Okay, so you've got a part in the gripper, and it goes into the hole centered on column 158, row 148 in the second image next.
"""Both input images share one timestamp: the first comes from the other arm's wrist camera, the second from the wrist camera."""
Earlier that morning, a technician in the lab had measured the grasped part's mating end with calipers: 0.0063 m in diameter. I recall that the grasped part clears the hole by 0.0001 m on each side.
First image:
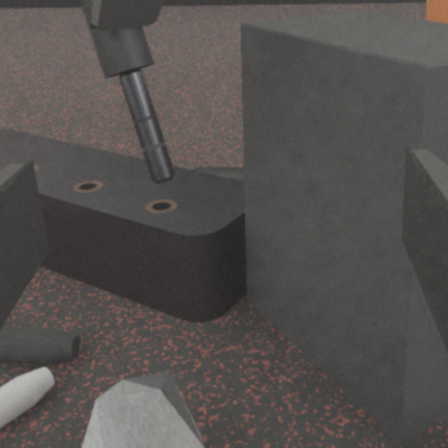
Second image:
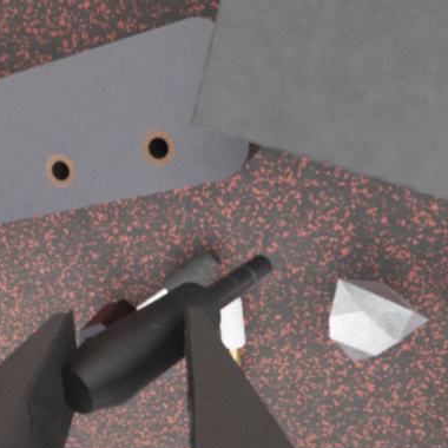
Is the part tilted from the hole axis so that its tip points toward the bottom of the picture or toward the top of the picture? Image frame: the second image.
up
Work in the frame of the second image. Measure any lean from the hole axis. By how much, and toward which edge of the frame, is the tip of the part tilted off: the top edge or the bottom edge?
3° toward the top edge
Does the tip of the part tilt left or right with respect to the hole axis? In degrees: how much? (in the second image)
20 deg right
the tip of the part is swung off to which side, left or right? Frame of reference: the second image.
right
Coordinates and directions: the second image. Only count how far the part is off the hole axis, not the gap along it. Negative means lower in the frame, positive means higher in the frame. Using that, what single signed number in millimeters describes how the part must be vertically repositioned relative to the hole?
+23.9 mm
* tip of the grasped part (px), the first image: x=164, y=180
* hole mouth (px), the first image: x=161, y=206
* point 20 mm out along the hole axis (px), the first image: x=157, y=151
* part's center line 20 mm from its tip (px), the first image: x=141, y=108
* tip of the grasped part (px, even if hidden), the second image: x=262, y=265
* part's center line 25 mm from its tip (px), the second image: x=208, y=301
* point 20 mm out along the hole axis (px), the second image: x=135, y=158
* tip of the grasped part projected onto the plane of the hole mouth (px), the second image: x=276, y=234
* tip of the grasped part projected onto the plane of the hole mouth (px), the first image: x=171, y=273
